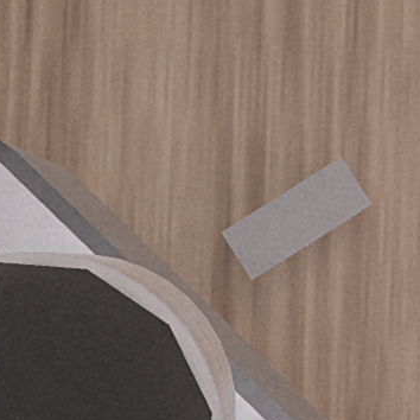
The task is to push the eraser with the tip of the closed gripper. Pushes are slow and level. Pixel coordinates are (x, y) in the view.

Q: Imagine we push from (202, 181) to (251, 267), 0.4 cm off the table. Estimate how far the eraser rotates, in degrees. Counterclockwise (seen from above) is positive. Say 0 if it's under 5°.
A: 42
